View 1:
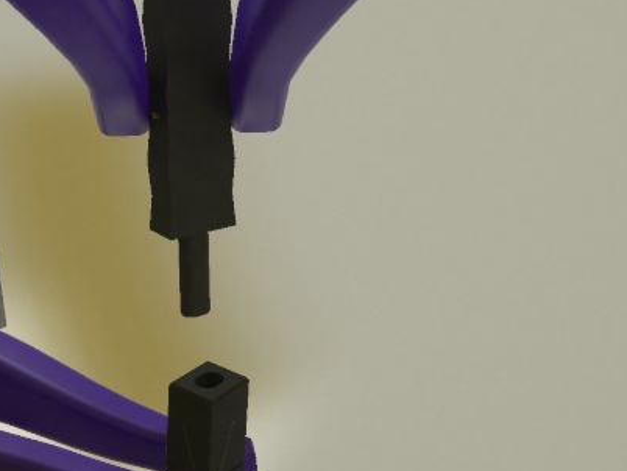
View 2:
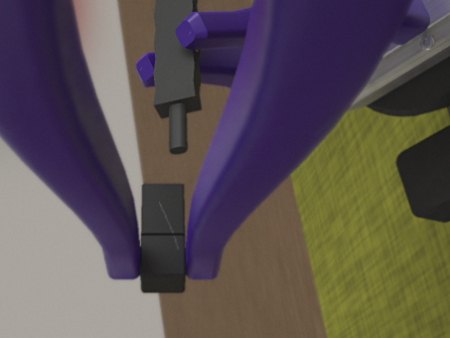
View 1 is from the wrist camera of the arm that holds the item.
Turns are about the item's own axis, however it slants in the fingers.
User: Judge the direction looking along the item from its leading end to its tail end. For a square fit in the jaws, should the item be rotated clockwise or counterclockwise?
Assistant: counterclockwise
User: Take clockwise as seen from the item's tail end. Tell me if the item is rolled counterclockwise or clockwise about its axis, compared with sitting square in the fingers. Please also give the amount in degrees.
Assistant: counterclockwise, 31.6°
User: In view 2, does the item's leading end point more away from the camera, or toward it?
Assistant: toward
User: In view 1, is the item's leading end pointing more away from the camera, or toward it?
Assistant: away
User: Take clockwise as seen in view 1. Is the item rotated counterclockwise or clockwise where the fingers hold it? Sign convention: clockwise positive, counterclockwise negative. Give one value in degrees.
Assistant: -31.6
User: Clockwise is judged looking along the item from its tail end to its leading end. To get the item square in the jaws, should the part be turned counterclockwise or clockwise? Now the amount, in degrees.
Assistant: clockwise, 31.6°
